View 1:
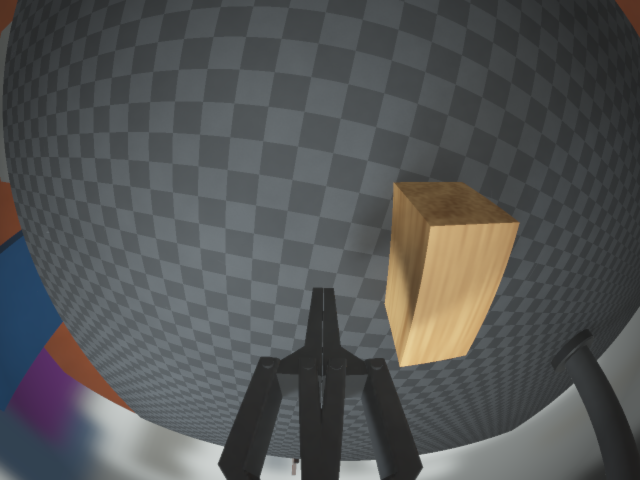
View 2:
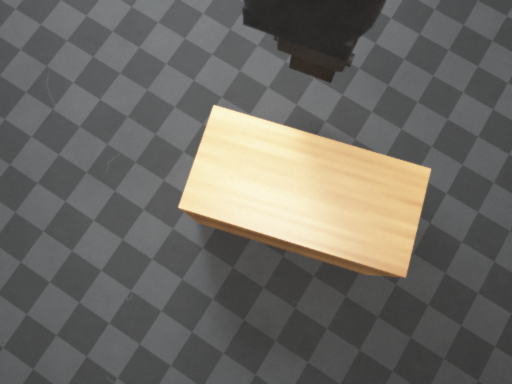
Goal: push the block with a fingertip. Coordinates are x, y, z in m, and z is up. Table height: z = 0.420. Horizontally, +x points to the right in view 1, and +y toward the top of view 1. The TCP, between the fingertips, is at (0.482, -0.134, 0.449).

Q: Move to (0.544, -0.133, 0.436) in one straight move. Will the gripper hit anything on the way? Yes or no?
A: Yes

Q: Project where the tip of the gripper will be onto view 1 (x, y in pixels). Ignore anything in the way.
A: (424, 283)

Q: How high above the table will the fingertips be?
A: 0.016 m
